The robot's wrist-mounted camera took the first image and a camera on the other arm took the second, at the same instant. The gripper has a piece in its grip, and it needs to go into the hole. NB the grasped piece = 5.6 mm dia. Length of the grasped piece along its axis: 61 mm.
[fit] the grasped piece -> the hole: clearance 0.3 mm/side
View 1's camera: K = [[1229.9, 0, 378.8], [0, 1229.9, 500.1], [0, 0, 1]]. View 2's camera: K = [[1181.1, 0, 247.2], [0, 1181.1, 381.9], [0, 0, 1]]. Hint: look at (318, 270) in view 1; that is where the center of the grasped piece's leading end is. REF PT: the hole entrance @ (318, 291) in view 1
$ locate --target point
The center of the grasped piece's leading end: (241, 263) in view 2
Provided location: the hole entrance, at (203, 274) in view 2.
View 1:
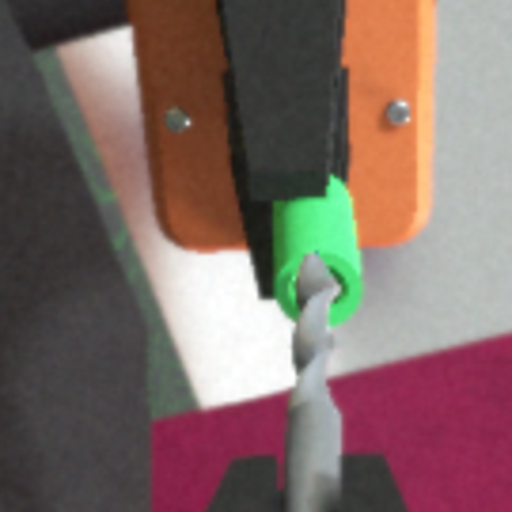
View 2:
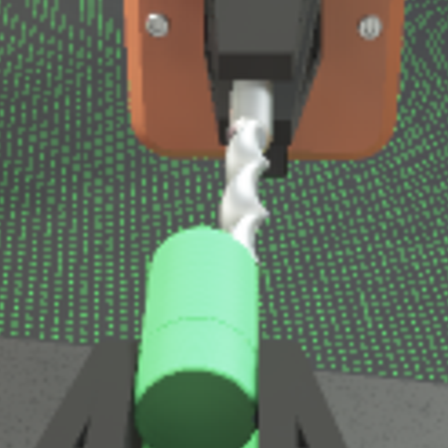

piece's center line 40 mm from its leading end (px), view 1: (312, 458)
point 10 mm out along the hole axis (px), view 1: (321, 331)
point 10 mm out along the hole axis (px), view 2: (206, 227)
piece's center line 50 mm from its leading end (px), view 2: (251, 93)
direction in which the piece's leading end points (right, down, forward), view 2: [-0.03, 0.56, -0.83]
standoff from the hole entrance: 2.0 mm
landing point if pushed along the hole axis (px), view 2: (241, 273)
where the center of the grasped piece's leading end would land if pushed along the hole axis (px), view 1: (318, 263)
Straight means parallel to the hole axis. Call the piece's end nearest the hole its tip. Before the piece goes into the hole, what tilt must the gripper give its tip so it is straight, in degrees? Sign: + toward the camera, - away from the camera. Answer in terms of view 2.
-3°
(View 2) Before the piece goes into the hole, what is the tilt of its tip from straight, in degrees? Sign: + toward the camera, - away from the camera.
+3°
